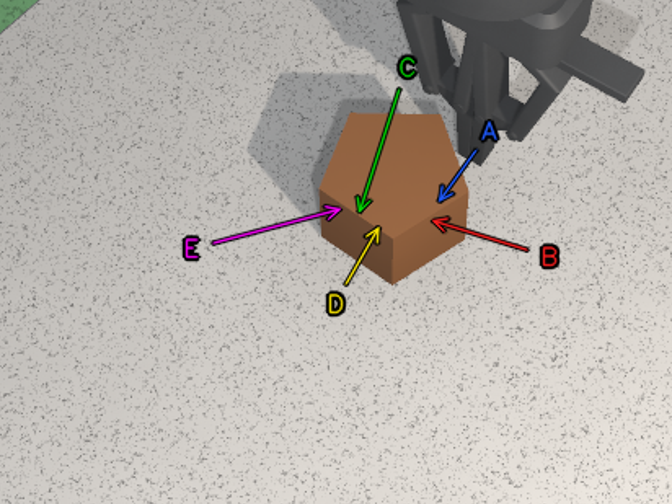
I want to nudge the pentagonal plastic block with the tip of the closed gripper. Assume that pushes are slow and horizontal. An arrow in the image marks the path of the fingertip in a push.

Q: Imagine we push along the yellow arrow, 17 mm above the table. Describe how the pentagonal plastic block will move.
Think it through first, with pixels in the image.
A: The push goes from (345, 284) to (378, 228).
In the image, it goes mostly up.
The center of mass is at (393, 193). Projected to the push's height, it's at (393, 199).
The push's line passes through the center of mass.
Pushing up, through the center of mass, slides it with almost no turn.
Answer: It slides along with almost no turn.
